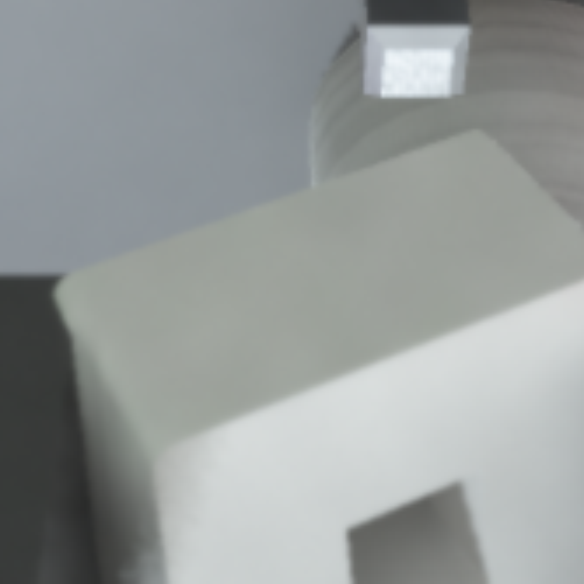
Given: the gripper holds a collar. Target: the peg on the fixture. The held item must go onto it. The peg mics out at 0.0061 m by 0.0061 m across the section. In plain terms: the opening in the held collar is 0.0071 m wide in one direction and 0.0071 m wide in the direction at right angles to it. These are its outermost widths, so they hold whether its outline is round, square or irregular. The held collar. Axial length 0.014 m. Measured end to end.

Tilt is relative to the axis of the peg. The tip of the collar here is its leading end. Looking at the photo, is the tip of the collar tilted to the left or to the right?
To the left.
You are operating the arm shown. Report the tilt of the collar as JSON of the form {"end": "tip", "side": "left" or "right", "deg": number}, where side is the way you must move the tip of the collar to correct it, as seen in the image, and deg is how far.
{"end": "tip", "side": "right", "deg": 24}
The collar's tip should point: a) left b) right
b
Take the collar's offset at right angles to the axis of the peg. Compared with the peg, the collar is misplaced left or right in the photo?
Left
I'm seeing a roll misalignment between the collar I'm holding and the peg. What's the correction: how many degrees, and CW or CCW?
2° CW
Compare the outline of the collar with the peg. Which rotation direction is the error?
Counterclockwise
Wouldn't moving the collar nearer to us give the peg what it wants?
Yes
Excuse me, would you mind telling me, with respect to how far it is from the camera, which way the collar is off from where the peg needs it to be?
Too far from the camera
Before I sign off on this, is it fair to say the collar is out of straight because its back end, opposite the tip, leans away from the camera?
No
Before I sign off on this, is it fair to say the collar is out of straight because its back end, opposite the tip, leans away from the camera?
No
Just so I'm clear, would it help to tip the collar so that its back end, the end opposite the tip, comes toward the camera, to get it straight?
No
